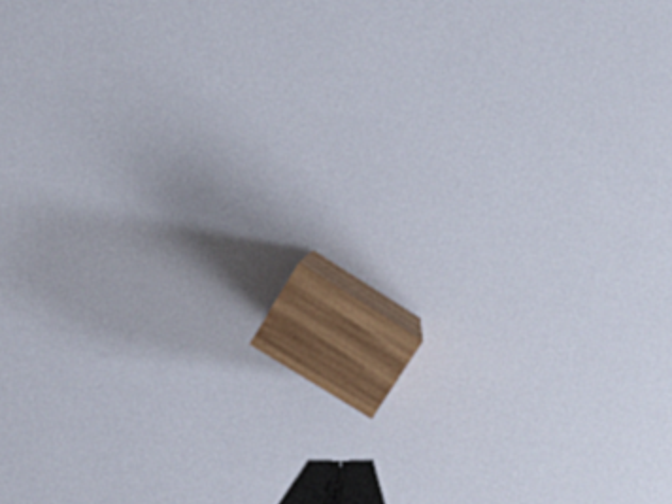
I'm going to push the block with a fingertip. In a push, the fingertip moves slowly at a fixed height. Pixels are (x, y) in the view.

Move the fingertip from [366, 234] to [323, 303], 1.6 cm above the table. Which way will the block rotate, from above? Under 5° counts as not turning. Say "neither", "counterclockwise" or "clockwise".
counterclockwise
